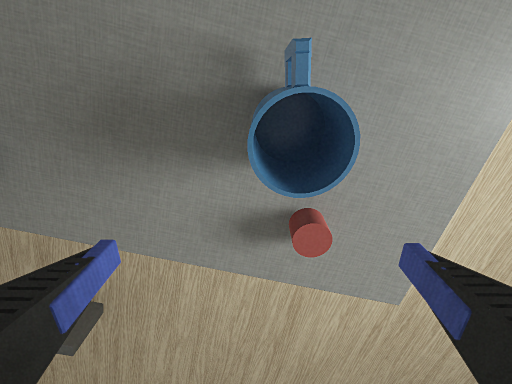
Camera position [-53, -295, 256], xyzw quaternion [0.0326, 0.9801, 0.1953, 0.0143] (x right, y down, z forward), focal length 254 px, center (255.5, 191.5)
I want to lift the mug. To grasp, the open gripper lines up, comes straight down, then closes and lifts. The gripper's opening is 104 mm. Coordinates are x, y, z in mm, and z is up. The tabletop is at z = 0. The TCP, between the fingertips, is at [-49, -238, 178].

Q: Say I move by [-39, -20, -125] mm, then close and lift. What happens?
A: It's held firmly, and lifts cleanly.

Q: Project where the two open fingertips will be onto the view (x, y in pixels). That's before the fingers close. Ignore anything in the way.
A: [242, 133] and [374, 134]

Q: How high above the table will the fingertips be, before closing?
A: 53 mm

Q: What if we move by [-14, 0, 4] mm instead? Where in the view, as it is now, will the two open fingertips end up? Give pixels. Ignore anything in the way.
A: [151, 255] and [445, 258]

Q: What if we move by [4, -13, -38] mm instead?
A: [143, 182] and [355, 184]

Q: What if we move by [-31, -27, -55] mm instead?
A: [216, 143] and [414, 145]

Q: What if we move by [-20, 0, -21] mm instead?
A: [187, 220] and [422, 222]

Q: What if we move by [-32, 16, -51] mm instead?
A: [226, 218] and [407, 219]

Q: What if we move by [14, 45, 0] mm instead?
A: [116, 336] and [353, 340]
